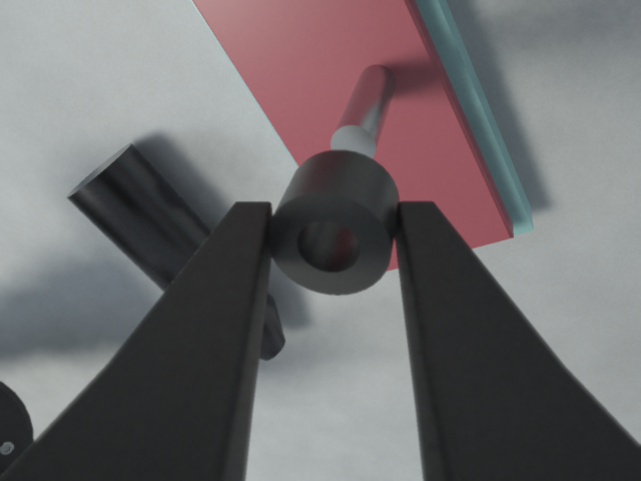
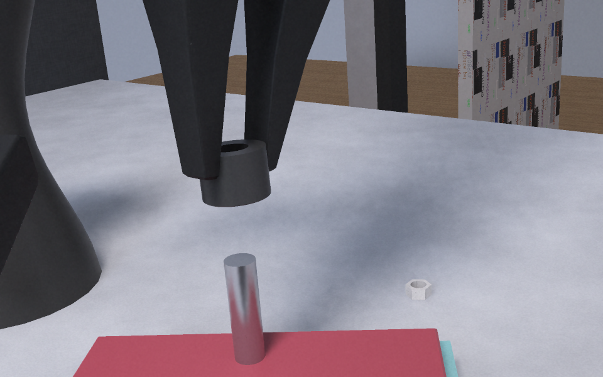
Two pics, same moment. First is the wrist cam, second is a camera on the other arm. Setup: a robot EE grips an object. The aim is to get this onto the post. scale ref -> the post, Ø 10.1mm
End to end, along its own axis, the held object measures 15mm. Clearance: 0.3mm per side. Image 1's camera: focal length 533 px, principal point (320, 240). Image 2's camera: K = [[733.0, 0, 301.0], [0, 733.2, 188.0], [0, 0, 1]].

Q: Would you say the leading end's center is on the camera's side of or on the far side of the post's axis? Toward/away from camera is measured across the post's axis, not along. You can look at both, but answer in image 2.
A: far side
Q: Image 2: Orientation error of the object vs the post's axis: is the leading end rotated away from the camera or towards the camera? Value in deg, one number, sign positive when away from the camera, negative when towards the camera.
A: -3
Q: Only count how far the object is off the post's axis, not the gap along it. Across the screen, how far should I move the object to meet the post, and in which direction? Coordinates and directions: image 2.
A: 1 mm to the left
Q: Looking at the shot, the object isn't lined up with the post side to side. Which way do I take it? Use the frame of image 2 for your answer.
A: Left
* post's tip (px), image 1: (353, 146)
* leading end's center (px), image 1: (343, 199)
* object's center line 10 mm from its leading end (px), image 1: (333, 229)
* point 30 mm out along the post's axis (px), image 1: (321, 228)
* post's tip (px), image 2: (239, 259)
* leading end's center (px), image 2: (237, 196)
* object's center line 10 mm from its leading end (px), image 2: (232, 165)
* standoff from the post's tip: 20 mm
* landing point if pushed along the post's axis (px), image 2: (243, 257)
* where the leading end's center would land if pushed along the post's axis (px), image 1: (362, 147)
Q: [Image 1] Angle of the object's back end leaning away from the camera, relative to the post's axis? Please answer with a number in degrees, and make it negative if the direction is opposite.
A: -3
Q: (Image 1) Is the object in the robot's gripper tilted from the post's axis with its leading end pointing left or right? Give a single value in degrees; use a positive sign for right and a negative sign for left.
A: -1
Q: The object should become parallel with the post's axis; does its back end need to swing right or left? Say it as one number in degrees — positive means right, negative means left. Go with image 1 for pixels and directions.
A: -1
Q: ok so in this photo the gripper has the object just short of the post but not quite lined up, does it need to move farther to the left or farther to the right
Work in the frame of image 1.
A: farther to the left
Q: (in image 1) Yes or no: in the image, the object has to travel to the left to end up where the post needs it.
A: Yes
